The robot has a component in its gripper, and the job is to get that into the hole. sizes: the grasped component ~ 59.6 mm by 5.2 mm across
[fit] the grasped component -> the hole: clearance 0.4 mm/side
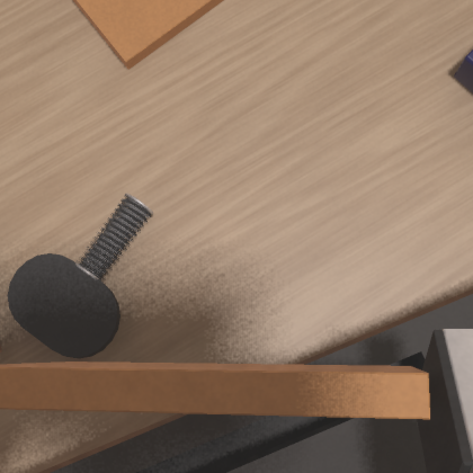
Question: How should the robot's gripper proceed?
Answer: Swing the component's back end 7 degrees right and 4 degrees toward the top of the picture, pivoting on its leading end. Roll it 23 degrees counterclockwise, as seen from its back end. Shift the component 6 mm right and 9 mm toward the bottom of the picture. Then slide it straight in.
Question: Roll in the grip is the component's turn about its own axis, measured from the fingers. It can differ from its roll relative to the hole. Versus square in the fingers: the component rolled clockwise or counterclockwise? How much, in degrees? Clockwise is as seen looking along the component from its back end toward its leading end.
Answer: 0 degrees
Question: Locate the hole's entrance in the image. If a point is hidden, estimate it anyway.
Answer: (272, 433)
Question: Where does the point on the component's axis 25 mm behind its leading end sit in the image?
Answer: (211, 384)
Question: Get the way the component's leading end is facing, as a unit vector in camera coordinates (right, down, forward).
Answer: [0.19, 0.19, 0.96]
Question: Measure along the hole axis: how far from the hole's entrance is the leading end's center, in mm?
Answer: Hard to tell from nearly end-on: probably 0 to 8 mm. A look from the side would settle it.
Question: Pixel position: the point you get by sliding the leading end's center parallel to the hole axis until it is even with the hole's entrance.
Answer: (235, 379)
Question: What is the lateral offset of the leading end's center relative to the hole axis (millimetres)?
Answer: 11
